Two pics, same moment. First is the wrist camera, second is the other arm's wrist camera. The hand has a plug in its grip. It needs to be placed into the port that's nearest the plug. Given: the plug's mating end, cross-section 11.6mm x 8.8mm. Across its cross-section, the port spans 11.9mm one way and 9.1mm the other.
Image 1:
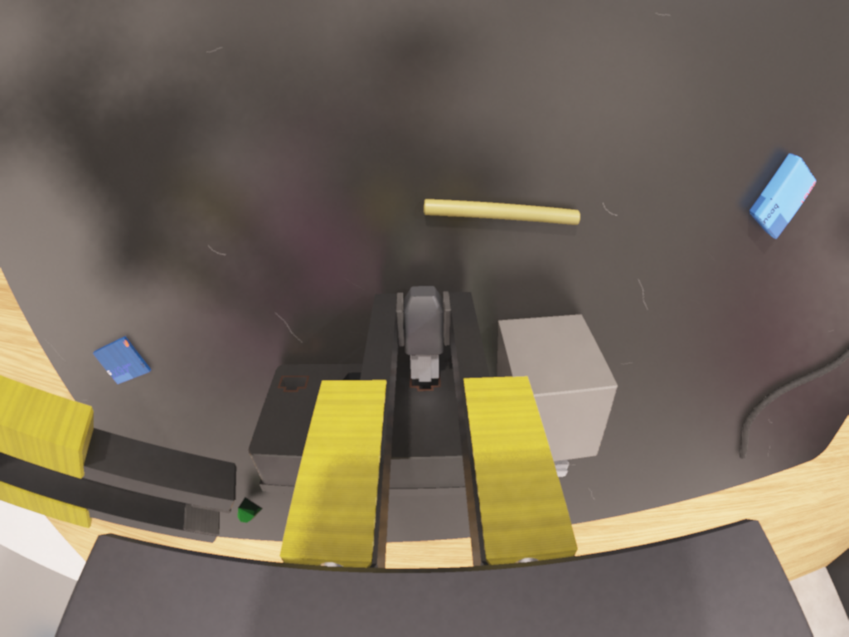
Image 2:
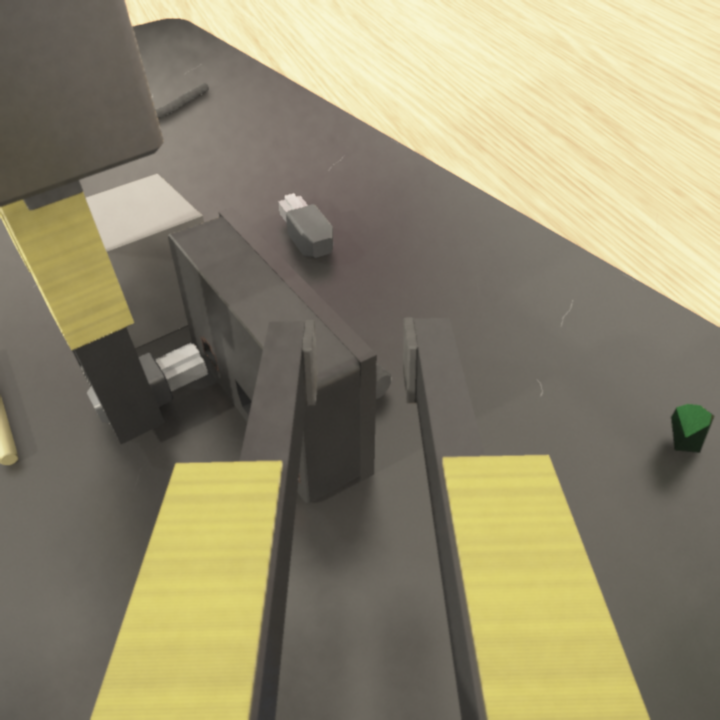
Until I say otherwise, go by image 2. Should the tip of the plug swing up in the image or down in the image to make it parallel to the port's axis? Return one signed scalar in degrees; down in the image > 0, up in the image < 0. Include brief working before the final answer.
Tip at x=199, y=358
30 mm back along its center line: x=122, y=394
If it were straight, that would be at x=121, y=391
The difference has a component of 3.4 px down in the image
At about 2.83 px/mm, that's 3.4 / 2.83 = 1.2 mm
Its rear end leans asin(1.2 / 30) = 2° that way, so its tip points up in the image
Final answer: 2

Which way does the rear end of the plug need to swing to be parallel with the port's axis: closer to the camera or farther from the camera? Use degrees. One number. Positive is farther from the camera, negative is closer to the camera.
-2

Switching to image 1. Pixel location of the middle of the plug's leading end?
x=424, y=373

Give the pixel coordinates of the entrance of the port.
x=425, y=380

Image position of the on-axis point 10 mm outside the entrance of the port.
x=424, y=363

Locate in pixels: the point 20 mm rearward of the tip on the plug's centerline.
x=423, y=335

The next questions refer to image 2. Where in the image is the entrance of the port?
x=209, y=353

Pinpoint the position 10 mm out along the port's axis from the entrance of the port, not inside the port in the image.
x=184, y=364

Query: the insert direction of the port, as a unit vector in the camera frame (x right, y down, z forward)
[0.83, -0.39, 0.39]

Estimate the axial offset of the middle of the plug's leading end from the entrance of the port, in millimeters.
4.1

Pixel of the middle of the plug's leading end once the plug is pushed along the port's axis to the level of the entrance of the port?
x=209, y=353

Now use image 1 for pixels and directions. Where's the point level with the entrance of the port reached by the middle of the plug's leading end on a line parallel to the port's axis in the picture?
x=424, y=380

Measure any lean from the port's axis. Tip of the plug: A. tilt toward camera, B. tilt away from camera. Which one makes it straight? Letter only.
B
